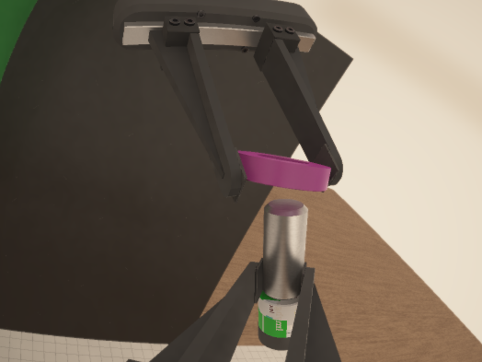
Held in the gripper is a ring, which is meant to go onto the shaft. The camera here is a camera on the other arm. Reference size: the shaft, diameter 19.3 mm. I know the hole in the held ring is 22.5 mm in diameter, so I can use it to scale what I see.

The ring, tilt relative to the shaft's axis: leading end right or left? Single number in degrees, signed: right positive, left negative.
-7
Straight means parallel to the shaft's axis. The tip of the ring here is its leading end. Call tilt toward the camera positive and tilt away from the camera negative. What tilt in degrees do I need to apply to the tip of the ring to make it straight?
-8°
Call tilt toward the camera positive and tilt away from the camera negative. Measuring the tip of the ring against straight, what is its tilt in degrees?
+8°
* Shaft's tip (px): (286, 204)
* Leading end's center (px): (279, 180)
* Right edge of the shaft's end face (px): (303, 205)
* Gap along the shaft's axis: 10.3 mm
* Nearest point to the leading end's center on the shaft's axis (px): (287, 181)
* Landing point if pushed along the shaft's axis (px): (278, 203)
